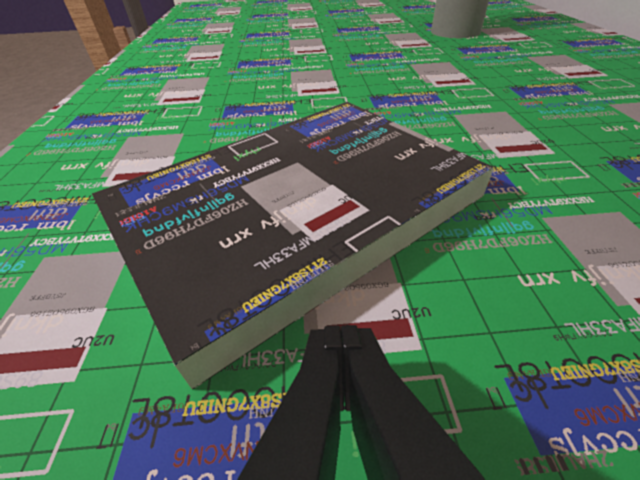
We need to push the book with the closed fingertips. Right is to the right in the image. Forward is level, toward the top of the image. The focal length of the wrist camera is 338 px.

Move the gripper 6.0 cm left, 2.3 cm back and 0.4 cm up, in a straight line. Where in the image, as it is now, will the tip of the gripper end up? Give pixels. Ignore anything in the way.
(162, 418)

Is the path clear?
Yes
